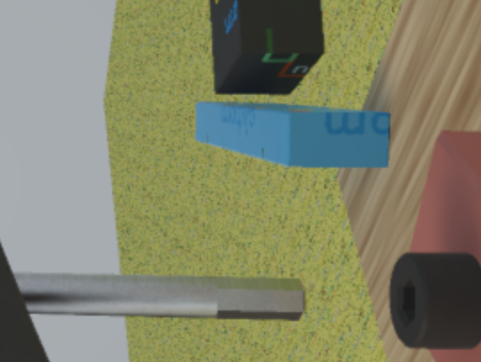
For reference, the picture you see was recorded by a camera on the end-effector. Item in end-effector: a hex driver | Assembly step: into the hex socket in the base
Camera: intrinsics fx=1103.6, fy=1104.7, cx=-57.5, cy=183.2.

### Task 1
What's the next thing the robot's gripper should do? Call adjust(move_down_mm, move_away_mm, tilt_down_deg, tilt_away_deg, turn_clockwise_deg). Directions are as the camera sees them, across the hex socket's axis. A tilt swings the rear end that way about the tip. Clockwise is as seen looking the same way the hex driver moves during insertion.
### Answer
adjust(0.0, -0.6, 1, -3, 0)
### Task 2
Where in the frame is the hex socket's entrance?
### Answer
(405,300)
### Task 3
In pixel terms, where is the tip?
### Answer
(301,299)
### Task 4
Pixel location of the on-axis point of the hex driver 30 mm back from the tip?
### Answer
(43,293)
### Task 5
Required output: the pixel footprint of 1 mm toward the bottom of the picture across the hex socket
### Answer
8.7
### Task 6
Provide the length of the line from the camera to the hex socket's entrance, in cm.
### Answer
13.9 cm
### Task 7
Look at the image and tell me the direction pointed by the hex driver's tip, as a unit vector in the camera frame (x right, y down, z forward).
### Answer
[1.00, 0.02, -0.09]
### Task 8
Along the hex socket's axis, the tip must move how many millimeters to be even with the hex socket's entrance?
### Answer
11.8 mm
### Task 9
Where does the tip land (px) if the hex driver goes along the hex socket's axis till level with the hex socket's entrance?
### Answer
(403,300)
